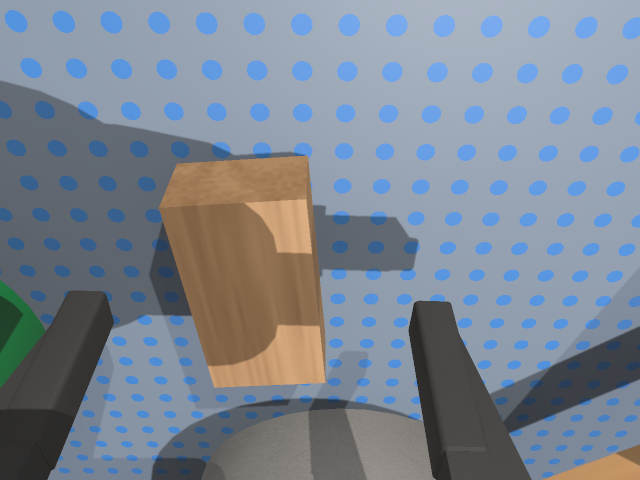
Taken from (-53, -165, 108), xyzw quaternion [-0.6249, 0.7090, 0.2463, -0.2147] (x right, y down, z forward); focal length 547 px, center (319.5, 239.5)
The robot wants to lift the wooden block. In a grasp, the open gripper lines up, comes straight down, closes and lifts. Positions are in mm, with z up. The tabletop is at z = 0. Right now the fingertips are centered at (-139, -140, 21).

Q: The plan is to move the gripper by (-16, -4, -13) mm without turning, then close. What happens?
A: It's held firmly, and lifts cleanly.
